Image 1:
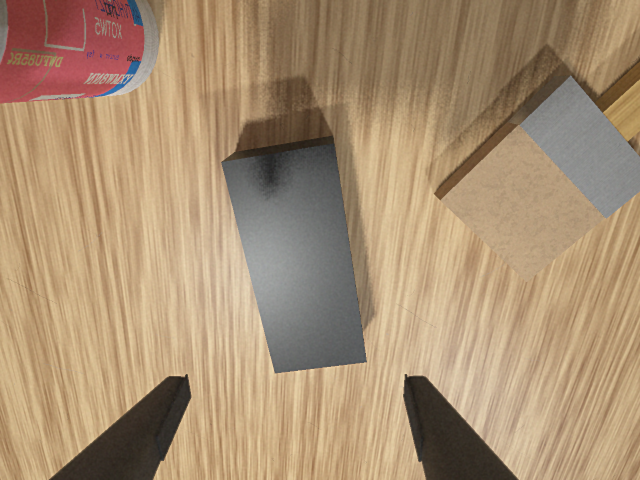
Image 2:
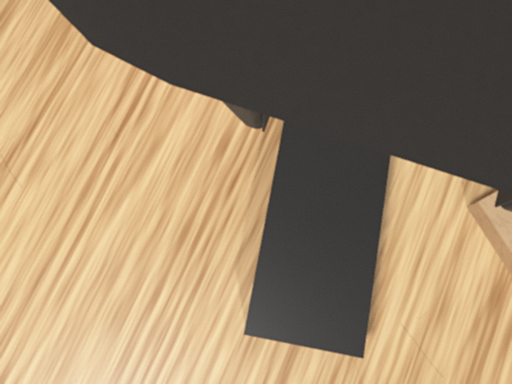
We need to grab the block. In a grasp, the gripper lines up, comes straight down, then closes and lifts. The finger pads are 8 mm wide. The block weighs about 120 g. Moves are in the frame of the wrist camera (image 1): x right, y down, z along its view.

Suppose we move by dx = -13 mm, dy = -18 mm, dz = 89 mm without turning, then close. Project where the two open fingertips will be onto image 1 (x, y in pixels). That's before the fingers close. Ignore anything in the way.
[221, 286] and [340, 285]

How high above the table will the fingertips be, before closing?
14 mm

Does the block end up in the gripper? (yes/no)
no

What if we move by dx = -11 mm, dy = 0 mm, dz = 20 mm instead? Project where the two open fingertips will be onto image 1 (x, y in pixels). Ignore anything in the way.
[177, 363] and [358, 363]

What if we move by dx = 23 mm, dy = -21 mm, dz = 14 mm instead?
[277, 304] and [468, 303]

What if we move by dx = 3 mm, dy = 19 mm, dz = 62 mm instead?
[242, 376] and [381, 376]

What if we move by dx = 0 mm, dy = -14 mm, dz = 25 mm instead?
[214, 318] and [389, 317]

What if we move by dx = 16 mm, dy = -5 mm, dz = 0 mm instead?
[248, 367] and [462, 367]

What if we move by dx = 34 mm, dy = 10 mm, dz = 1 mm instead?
[310, 418] and [523, 418]

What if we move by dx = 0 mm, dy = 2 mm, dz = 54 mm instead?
[232, 344] and [376, 343]
